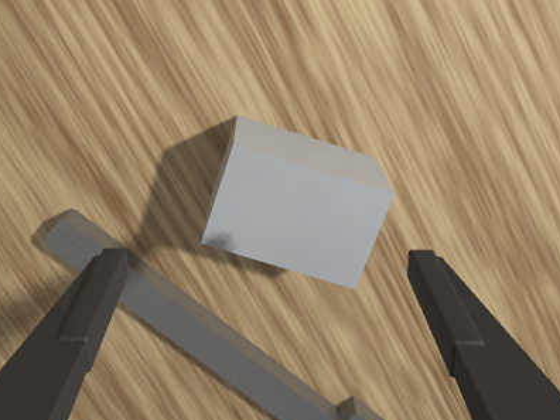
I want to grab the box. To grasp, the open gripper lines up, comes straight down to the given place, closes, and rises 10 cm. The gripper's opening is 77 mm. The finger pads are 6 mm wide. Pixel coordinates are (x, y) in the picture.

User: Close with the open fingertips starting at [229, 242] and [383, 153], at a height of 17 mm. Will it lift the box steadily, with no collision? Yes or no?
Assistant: Yes
